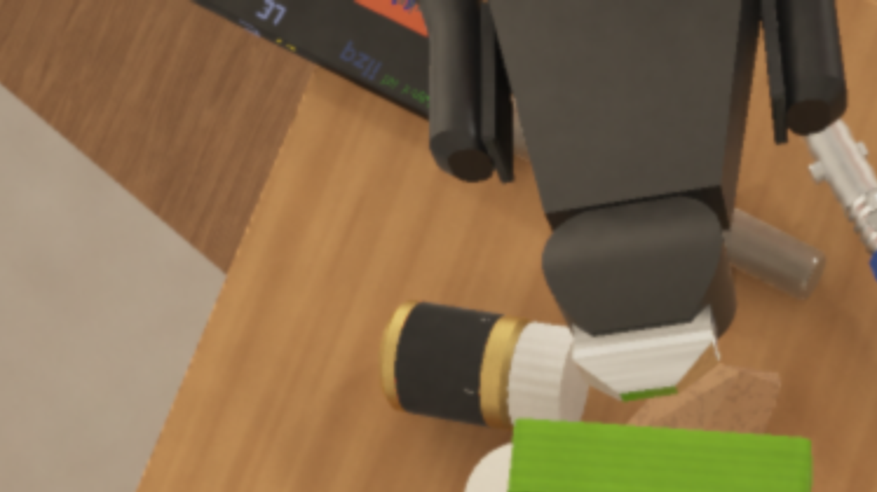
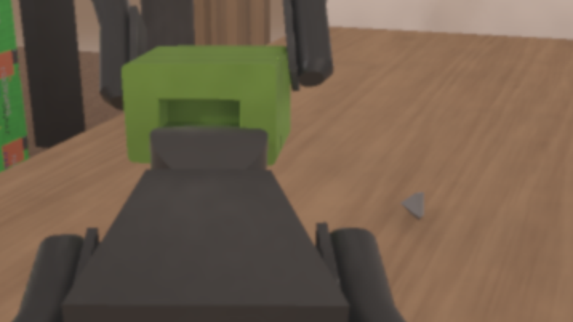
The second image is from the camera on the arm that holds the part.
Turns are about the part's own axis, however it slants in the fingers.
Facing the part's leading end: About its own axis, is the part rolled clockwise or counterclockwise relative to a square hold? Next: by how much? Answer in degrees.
Counterclockwise, 2°
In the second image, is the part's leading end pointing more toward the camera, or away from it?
Away
